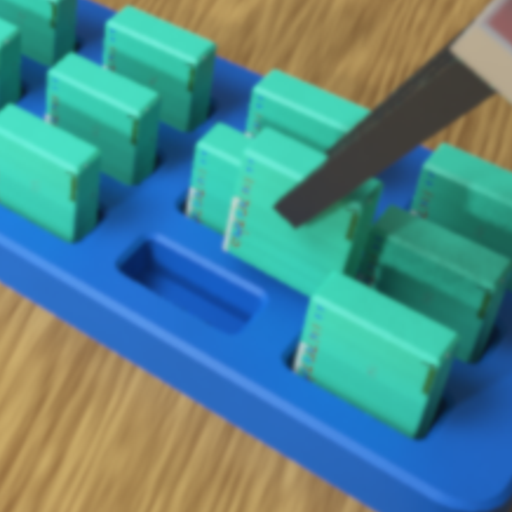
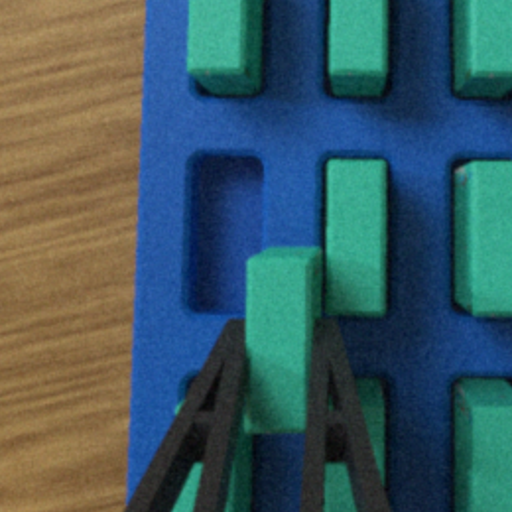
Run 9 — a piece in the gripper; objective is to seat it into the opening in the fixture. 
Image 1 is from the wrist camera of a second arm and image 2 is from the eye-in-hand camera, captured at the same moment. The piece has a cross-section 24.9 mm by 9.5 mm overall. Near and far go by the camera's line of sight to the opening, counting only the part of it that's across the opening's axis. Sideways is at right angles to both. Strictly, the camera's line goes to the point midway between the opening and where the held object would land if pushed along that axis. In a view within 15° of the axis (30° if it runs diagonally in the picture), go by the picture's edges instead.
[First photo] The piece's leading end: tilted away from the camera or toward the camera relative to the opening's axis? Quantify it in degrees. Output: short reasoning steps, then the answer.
If it were straight, the piece would be seen about 44° from end-on
It's seen about 42° from end-on
Its back end leans 44 - 42 = 2° toward the camera, so its leading end points away from the camera
Answer: Away, 2 degrees
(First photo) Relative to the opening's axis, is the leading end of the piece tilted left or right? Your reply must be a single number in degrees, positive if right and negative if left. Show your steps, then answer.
Leading end at (286, 267)
30 mm back along its center line: (312, 167)
If it were straight, that would be at (309, 163)
The difference has a component of 3.2 px right
At about 5.5 px/mm, that's 3.2 / 5.5 = 0.6 mm
Its back end leans asin(0.6 / 30) = 1° that way, so its leading end points left
Answer: -1
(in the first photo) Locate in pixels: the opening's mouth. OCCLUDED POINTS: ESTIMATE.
(190, 281)
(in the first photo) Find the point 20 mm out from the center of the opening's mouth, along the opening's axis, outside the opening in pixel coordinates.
(200, 215)
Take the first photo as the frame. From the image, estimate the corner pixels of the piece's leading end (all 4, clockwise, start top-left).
(246, 228), (349, 284), (330, 307), (226, 250)
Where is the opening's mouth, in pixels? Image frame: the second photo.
(225, 234)
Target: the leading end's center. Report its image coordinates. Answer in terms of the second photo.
(294, 319)
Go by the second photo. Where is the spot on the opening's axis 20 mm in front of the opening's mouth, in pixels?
(209, 236)
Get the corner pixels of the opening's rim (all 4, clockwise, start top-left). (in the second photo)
(191, 154), (263, 155), (259, 315), (186, 315)
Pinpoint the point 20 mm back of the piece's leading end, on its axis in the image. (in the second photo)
(284, 335)
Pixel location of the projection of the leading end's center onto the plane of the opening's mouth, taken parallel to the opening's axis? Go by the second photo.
(295, 316)
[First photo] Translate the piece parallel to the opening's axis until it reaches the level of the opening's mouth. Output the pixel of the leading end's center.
(284, 279)
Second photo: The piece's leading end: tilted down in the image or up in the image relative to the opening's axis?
Up
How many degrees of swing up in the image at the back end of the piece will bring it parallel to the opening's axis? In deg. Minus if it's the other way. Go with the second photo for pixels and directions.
2
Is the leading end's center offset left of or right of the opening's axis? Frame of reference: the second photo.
Right
